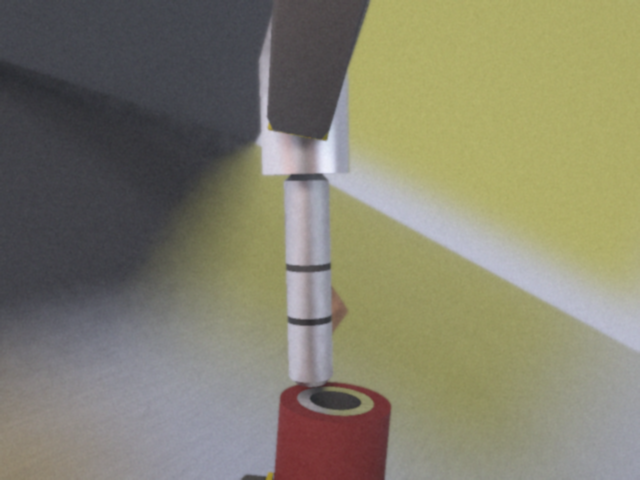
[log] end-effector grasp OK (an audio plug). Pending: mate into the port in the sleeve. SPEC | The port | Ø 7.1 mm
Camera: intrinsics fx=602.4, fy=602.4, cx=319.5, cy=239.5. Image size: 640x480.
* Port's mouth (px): (335, 400)
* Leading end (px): (311, 381)
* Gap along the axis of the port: 0.4 mm
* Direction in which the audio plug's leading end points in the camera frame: [0.02, 1.00, 0.10]
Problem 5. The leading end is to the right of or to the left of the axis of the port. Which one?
Left
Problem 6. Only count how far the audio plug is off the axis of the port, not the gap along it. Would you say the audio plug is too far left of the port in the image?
Yes
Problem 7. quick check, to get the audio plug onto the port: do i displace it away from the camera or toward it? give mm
toward the camera, 5.8 mm
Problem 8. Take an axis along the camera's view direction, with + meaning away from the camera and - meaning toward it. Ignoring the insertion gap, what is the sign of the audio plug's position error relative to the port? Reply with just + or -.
+
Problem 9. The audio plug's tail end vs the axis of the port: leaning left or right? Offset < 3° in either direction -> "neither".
Left
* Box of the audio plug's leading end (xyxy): [295, 376, 326, 386]
